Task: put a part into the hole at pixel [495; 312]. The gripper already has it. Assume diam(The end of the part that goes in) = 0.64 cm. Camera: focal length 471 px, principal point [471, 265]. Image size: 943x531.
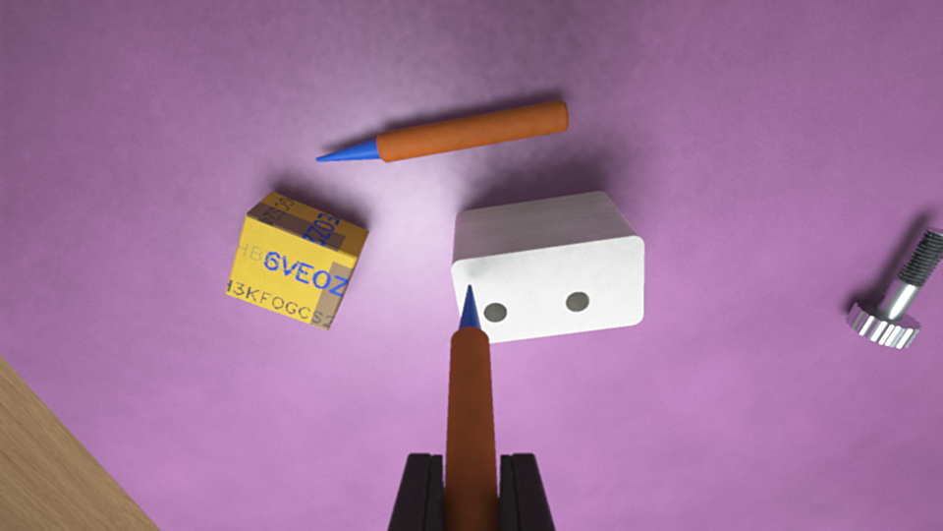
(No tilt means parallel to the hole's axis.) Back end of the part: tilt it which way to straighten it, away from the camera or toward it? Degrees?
Toward the camera, 7°
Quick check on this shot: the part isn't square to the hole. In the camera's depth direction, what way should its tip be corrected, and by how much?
Away from the camera, 7°
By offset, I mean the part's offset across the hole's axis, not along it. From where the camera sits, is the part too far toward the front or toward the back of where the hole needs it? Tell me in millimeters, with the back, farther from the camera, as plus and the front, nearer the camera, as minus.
-11 mm
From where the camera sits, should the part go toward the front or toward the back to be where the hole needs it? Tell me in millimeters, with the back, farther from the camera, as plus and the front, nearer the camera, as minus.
+11 mm
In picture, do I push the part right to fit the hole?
Yes
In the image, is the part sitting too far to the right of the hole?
No
